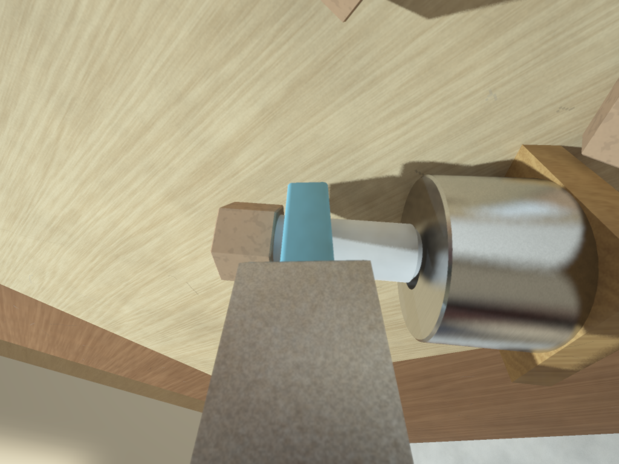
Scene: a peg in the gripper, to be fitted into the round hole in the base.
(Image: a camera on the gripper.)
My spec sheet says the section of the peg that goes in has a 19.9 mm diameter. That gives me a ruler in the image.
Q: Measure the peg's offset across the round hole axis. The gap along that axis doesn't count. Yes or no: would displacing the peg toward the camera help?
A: No
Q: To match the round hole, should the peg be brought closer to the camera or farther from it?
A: Farther
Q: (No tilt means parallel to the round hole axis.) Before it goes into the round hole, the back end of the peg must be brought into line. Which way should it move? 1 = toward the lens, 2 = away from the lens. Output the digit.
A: 2
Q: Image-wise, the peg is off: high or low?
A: High
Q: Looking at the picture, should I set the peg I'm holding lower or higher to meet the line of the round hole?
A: lower
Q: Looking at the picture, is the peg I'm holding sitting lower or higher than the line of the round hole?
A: higher
